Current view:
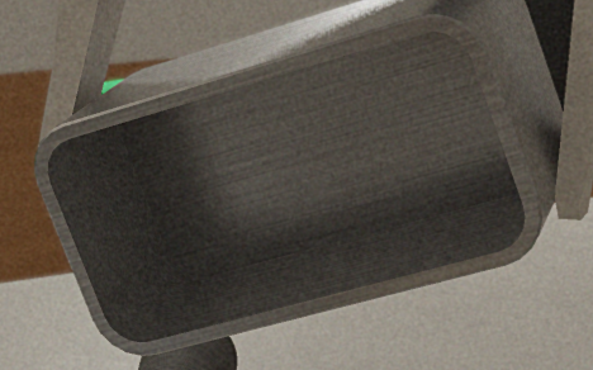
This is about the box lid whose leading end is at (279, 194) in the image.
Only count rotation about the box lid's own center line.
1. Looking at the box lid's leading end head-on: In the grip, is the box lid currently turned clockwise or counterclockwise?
Counterclockwise
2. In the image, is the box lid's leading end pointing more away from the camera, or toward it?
Toward
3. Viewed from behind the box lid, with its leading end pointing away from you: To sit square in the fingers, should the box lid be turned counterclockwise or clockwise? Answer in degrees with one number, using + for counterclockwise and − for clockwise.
19.8
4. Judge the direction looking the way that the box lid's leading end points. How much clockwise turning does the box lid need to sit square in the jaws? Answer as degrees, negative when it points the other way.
-19.8
